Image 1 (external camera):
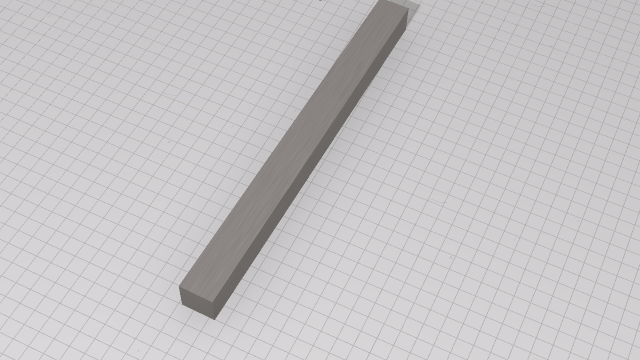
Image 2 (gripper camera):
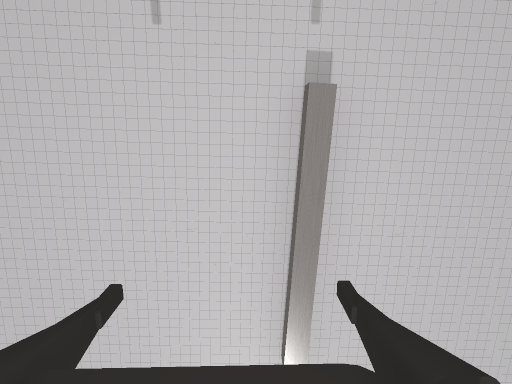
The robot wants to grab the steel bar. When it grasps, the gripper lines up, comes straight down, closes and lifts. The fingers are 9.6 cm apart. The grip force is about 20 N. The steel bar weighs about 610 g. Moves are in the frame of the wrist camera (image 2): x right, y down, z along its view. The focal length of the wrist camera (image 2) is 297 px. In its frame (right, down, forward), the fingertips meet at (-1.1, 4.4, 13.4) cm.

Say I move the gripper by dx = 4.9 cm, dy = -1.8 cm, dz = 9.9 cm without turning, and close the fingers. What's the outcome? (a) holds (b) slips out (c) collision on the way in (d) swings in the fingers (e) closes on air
a

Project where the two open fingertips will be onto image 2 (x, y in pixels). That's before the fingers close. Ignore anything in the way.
(242, 226) and (364, 225)

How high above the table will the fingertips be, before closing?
0.7 cm
